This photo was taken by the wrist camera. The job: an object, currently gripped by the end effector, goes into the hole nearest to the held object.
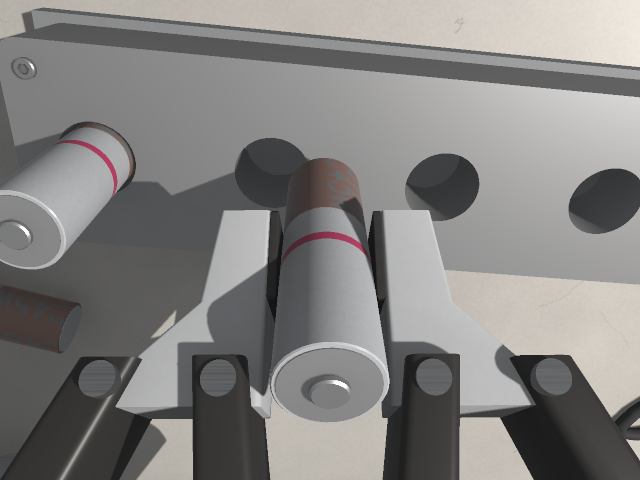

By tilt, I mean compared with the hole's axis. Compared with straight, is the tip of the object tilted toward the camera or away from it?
The tip is tilted 3° toward the camera.
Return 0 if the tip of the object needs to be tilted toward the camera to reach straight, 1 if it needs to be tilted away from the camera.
1
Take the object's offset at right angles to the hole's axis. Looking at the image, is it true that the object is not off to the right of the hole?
No
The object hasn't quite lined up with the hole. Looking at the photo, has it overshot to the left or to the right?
It has overshot to the right.
